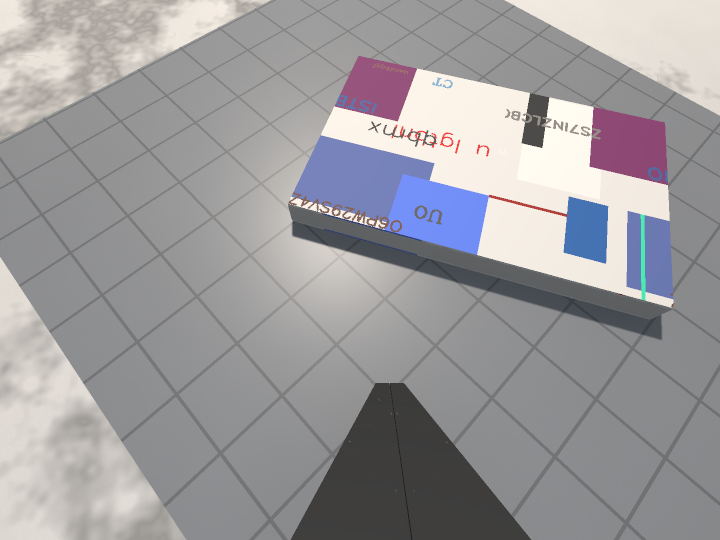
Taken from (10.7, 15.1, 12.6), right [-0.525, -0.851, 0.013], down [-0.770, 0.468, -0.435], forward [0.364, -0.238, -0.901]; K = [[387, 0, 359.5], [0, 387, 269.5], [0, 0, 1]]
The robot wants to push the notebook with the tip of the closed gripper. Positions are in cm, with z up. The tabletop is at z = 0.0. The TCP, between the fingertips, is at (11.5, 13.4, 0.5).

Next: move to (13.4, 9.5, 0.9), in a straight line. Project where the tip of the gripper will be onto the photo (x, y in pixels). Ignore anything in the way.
(454, 279)

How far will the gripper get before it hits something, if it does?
All the way

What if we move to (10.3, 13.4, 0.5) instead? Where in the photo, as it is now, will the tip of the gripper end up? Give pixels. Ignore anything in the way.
(412, 435)

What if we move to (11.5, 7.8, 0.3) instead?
(526, 308)

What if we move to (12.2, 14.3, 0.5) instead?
(349, 393)

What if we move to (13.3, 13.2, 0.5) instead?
(362, 341)

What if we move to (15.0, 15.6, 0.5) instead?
(269, 337)
